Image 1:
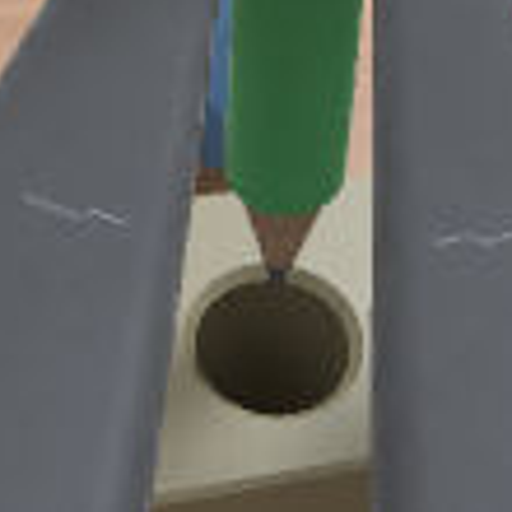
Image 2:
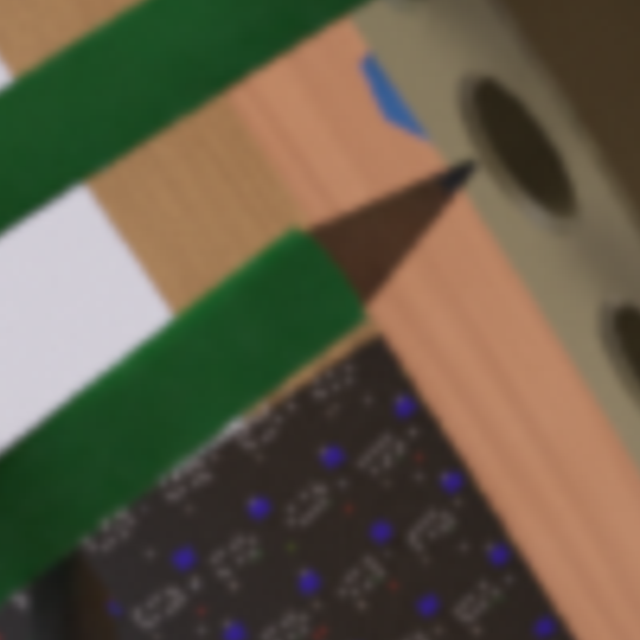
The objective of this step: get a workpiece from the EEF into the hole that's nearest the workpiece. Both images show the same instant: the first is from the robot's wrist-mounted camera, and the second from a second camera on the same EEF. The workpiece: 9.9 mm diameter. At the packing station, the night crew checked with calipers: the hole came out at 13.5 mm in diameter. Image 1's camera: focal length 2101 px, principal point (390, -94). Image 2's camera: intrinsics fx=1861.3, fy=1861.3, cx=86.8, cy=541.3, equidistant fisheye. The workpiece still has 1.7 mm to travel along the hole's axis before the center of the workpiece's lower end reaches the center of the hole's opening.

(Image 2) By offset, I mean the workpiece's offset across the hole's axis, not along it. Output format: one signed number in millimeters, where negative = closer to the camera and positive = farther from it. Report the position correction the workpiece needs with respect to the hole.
-4.5
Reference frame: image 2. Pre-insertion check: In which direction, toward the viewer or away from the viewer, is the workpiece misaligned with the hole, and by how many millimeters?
Away from the viewer, 4.5 mm
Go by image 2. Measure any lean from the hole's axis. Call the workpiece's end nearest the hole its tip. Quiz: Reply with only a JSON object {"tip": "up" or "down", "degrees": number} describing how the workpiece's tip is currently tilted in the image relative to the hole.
{"tip": "up", "degrees": 4}
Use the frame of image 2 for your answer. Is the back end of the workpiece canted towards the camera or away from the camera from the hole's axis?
away
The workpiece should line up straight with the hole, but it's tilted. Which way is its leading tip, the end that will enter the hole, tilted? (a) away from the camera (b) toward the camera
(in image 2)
b
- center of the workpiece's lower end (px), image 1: (277, 281)
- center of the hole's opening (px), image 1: (274, 339)
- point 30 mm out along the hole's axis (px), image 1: (319, 125)
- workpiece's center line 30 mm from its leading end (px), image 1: (293, 52)
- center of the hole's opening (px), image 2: (516, 155)
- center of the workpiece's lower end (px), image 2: (474, 162)
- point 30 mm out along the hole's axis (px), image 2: (216, 355)
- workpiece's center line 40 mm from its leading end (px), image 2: (93, 455)
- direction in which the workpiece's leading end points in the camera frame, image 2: [0.79, -0.61, 0.02]
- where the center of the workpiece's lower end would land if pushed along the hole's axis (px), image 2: (490, 152)
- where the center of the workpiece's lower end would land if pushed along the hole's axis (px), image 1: (274, 292)
